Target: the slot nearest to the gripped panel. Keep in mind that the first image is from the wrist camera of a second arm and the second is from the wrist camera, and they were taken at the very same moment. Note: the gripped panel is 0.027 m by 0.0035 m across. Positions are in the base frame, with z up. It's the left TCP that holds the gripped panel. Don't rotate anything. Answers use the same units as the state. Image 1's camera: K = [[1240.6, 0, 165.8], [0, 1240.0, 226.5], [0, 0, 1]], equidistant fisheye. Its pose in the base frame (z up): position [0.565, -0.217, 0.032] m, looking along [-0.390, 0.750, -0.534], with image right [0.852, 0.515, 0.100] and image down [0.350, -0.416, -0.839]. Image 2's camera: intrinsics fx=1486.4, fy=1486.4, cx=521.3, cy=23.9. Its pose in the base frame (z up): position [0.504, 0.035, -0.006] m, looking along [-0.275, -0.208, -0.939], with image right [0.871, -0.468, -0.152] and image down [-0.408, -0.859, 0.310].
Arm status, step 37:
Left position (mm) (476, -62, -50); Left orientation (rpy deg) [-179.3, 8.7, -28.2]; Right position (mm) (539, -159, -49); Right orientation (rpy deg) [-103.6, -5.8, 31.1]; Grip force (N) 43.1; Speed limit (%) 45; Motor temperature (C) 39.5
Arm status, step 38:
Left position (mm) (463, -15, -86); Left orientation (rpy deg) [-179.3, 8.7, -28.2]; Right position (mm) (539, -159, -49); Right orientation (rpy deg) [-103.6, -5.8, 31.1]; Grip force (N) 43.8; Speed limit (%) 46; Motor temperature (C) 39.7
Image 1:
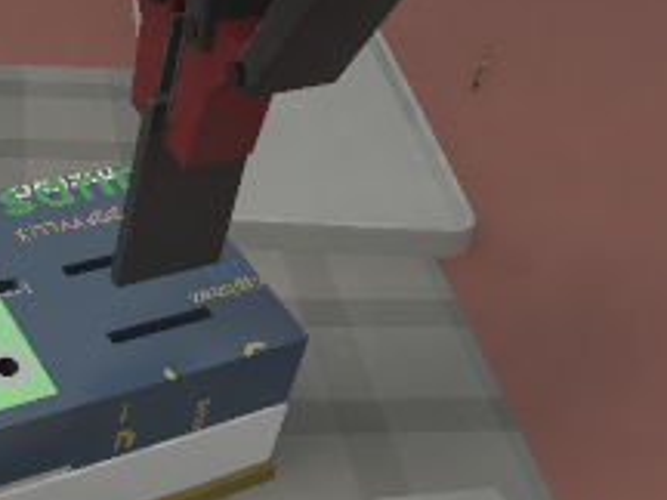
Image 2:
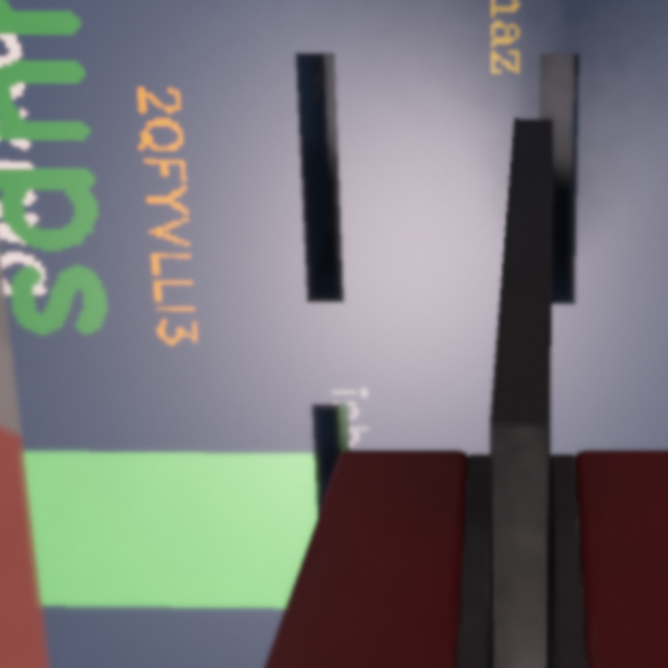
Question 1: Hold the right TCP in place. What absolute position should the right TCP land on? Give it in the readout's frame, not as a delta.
(539, -159, -49)
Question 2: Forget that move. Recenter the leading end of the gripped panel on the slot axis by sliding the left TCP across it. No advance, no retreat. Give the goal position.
(465, -16, -86)
